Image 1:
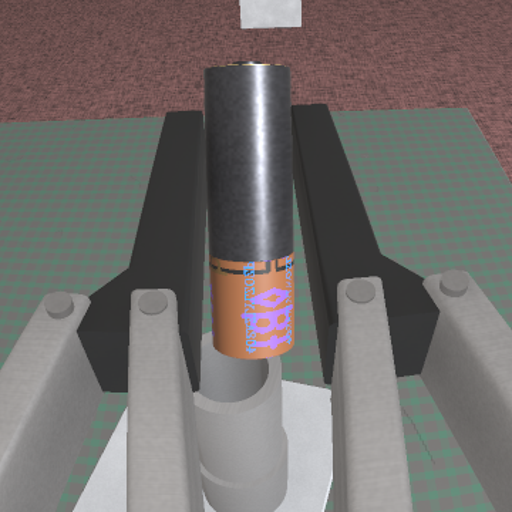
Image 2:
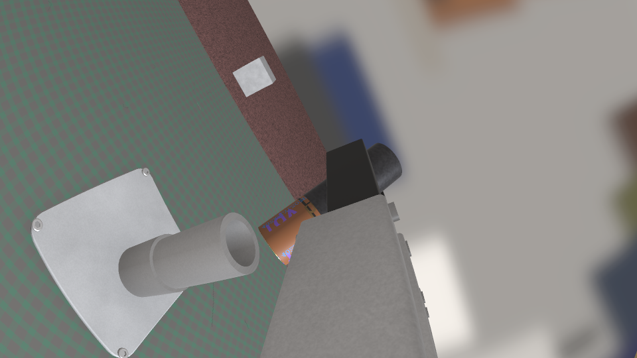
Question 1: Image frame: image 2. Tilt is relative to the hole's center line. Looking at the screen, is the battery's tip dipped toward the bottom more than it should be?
Yes
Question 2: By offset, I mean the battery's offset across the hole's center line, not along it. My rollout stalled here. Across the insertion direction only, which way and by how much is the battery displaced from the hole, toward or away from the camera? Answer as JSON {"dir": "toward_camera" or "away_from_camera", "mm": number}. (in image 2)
{"dir": "away_from_camera", "mm": 5}
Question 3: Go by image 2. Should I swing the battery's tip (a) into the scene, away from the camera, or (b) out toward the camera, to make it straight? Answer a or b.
a
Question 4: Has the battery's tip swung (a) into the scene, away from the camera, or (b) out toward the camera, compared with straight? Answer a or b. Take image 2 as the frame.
b
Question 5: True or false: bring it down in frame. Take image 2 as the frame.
False
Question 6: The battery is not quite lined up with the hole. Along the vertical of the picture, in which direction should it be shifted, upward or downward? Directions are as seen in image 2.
Upward
